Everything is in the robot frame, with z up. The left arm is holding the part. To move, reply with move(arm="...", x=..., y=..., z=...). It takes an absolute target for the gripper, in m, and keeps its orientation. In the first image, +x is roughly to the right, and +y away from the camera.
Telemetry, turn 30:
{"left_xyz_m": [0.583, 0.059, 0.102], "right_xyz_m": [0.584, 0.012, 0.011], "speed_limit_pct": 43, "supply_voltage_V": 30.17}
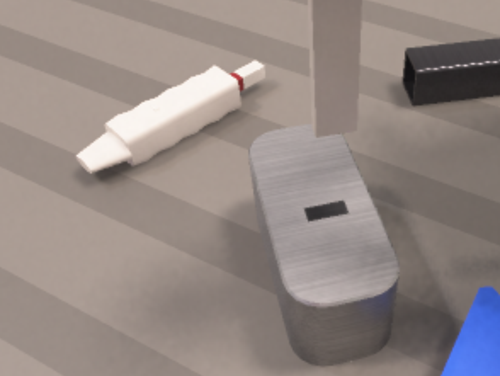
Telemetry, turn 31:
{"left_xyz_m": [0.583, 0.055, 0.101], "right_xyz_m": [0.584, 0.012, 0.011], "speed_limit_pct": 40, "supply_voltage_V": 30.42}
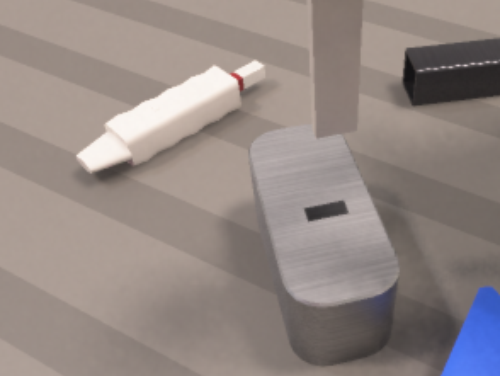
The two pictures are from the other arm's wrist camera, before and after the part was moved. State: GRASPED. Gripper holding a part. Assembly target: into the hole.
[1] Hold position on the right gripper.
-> move(arm="right", x=0.584, y=0.012, z=0.011)
